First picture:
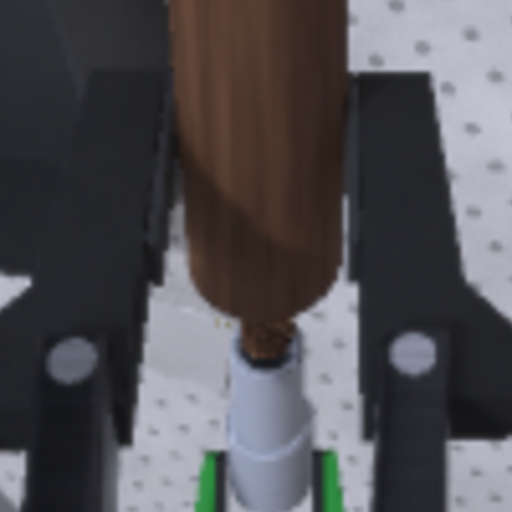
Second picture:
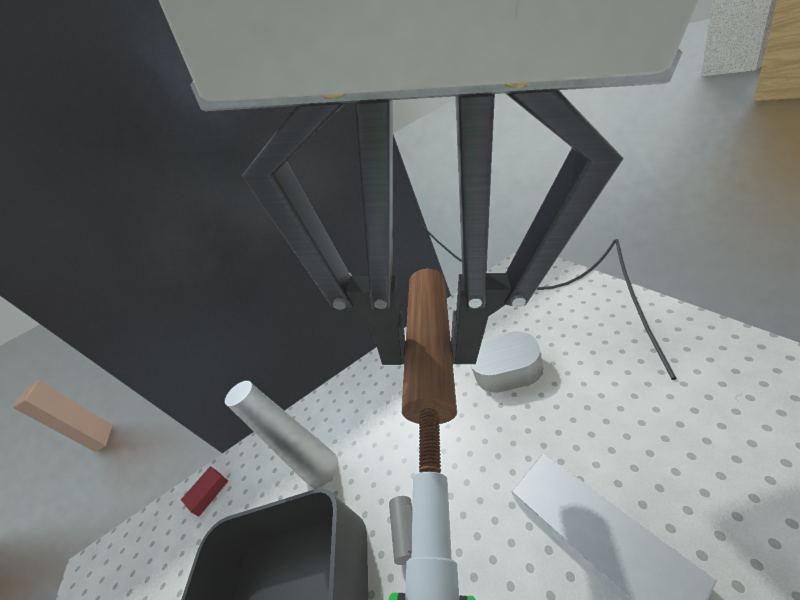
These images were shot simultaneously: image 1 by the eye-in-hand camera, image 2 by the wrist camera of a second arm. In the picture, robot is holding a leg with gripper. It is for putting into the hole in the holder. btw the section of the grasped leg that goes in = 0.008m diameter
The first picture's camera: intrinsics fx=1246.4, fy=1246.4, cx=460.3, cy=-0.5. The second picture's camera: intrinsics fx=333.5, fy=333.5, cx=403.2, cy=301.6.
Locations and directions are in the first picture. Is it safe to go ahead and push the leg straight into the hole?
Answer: Yes. It's lined up and straight, so slide it straight in.
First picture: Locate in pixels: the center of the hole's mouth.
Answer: [267, 344]
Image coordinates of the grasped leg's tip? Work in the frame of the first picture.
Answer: [267, 337]
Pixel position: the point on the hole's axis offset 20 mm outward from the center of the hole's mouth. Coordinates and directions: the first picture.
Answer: [265, 269]
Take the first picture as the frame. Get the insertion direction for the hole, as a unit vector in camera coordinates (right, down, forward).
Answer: [-0.09, 0.73, 0.68]
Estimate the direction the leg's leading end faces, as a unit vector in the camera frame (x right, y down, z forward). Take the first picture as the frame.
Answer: [-0.09, 0.72, 0.68]
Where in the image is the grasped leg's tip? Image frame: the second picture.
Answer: [430, 471]
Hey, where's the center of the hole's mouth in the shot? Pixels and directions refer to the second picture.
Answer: [430, 477]
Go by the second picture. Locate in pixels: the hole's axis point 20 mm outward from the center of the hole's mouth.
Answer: [429, 421]
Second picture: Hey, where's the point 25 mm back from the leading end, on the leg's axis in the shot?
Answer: [429, 404]
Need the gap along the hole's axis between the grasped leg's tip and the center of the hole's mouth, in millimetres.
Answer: 1.8
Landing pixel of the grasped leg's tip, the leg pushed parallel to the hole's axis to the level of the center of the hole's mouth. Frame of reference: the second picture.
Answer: [430, 477]
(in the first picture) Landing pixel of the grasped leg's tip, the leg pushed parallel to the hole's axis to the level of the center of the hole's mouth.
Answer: [268, 344]
